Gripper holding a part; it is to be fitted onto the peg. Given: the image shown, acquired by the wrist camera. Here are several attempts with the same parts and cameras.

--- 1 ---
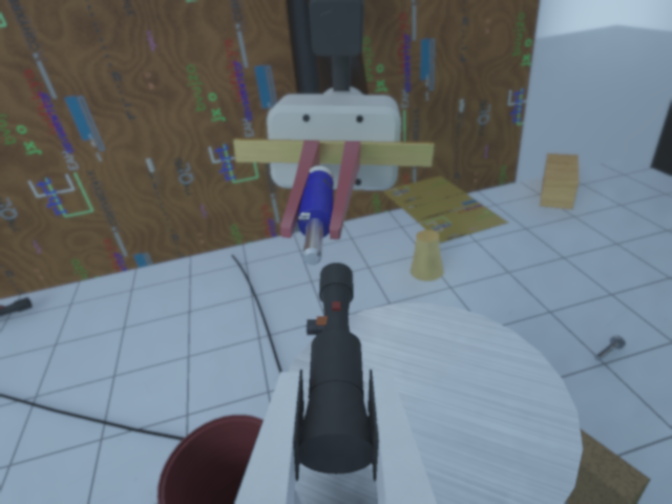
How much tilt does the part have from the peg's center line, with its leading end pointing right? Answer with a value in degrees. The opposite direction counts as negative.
0
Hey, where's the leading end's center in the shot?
(336,274)
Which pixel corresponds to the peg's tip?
(312,258)
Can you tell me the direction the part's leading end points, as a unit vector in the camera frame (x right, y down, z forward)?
[0.00, -0.62, 0.79]
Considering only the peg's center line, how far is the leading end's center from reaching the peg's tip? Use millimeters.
12.2 mm

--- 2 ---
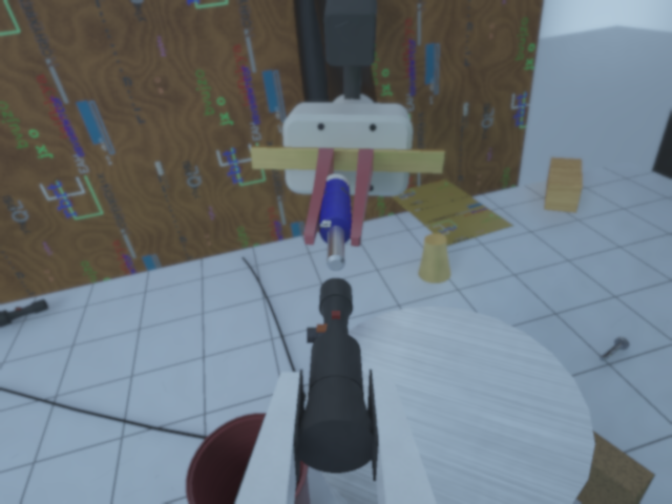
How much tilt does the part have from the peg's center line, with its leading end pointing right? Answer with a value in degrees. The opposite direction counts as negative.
0
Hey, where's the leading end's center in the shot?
(336,290)
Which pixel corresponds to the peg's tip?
(336,264)
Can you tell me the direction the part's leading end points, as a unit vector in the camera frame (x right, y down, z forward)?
[0.00, -0.49, 0.87]
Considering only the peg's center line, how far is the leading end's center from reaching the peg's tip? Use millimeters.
18.5 mm

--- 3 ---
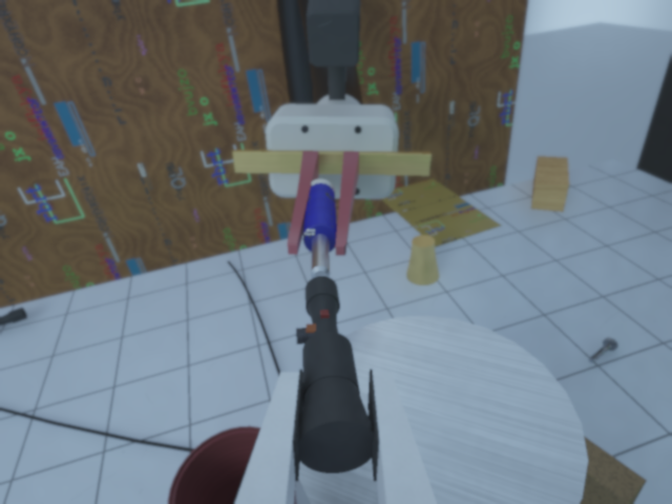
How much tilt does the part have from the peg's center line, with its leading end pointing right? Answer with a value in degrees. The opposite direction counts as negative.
-3
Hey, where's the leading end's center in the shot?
(321,289)
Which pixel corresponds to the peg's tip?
(320,276)
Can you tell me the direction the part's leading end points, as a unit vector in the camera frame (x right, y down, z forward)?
[-0.09, -0.50, 0.86]
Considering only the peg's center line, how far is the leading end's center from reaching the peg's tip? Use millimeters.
11.2 mm

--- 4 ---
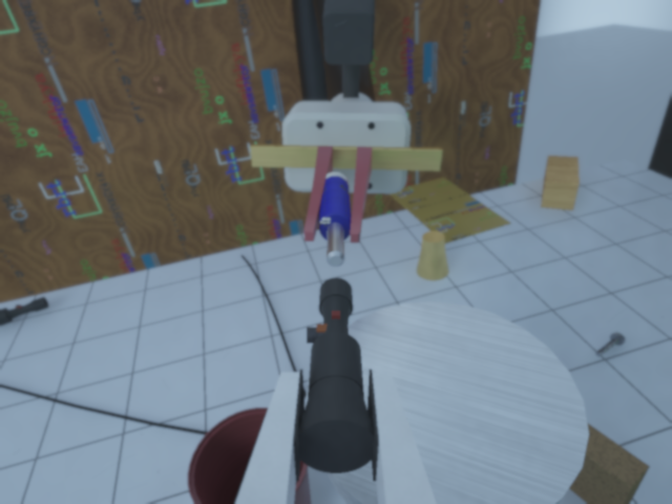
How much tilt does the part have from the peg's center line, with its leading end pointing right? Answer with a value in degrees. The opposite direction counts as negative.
0
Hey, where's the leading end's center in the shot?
(335,290)
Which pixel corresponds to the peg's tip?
(335,260)
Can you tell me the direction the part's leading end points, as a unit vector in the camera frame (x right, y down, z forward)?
[0.00, -0.49, 0.87]
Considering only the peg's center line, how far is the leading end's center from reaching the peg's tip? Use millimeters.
21.9 mm

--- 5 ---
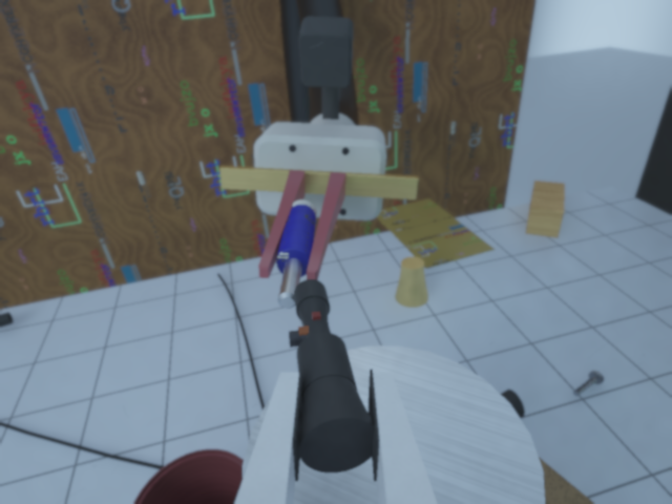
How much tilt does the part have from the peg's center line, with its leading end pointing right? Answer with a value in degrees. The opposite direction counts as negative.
-9
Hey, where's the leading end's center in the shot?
(310,292)
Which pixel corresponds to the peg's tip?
(287,302)
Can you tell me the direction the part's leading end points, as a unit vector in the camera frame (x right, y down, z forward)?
[-0.16, -0.47, 0.87]
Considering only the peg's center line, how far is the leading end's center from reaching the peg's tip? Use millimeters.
4.5 mm

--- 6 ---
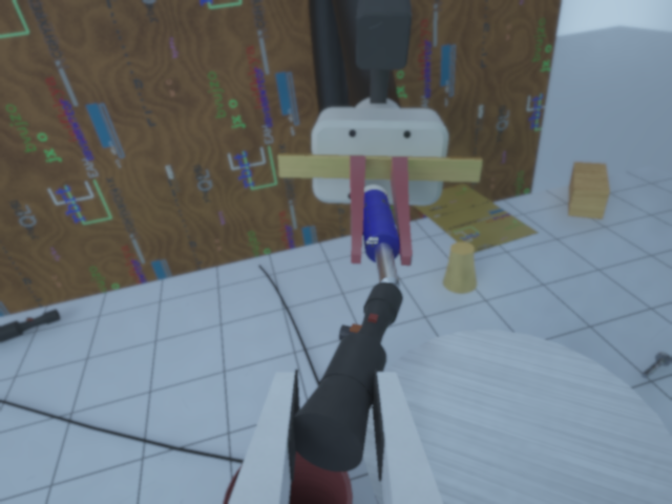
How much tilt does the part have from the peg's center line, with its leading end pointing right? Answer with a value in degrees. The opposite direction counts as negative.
18
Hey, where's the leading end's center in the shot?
(386,295)
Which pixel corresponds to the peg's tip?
(390,287)
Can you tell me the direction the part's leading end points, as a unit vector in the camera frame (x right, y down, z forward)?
[0.32, -0.45, 0.83]
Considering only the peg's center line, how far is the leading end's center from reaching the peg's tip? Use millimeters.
5.3 mm

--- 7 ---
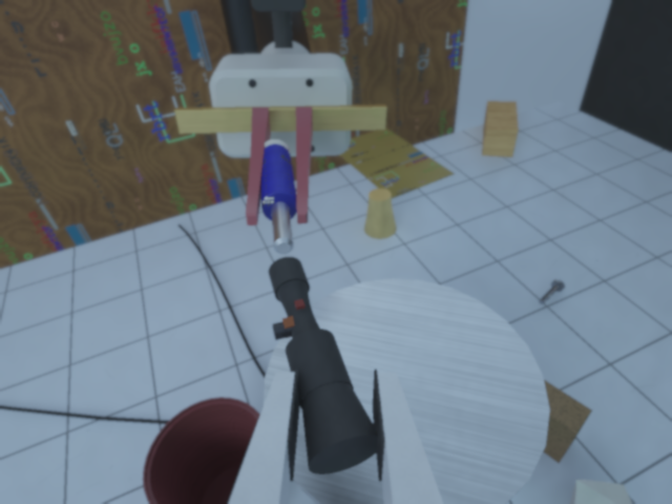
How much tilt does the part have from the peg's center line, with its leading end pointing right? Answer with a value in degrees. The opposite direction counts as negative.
-9
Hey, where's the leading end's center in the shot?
(285,268)
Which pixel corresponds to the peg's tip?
(283,248)
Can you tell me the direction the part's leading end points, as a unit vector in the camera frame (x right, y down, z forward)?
[-0.30, -0.67, 0.68]
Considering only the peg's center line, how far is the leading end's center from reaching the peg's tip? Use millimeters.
14.7 mm

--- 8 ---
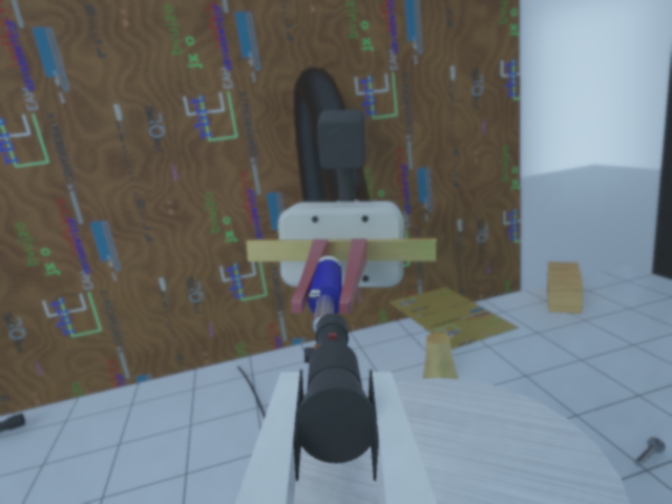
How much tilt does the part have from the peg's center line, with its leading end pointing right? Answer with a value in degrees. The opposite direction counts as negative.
-2
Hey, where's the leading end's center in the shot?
(331,328)
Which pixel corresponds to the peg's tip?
(323,327)
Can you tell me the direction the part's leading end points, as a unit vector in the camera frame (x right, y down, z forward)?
[-0.03, -0.18, 0.98]
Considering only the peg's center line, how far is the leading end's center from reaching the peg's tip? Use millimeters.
1.0 mm
